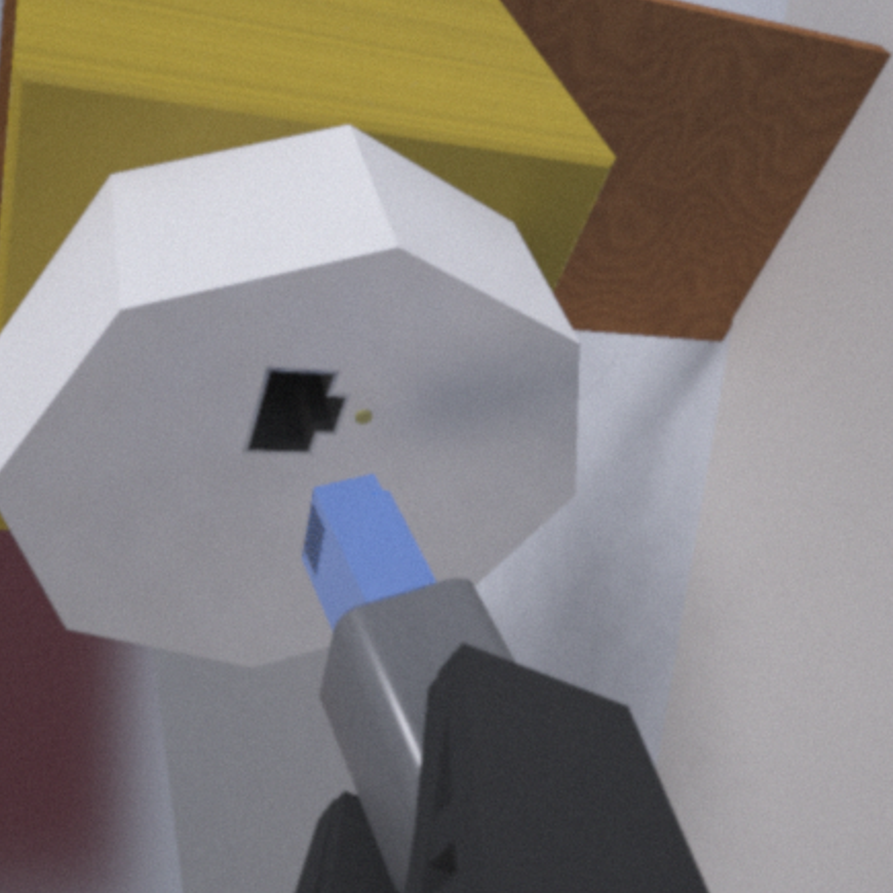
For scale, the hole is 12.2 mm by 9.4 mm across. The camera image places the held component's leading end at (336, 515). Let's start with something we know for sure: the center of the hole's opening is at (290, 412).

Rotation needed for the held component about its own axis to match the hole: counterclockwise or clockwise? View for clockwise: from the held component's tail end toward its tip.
Clockwise

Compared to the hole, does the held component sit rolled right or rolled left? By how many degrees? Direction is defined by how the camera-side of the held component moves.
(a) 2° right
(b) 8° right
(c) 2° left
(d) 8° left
d

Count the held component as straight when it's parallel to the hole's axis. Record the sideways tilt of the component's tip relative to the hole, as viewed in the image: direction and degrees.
Left, 9°

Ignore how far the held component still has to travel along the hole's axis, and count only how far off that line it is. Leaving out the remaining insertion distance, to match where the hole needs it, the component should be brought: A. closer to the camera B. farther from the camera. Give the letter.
A

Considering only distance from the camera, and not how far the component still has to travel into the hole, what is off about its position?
It is too far from the camera

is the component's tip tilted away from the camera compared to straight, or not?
no

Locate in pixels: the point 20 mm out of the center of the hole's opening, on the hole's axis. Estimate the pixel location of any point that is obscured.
(323, 557)

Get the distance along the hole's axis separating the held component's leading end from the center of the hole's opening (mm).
12.9 mm

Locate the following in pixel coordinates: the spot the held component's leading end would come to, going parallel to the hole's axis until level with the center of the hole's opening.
(314, 427)
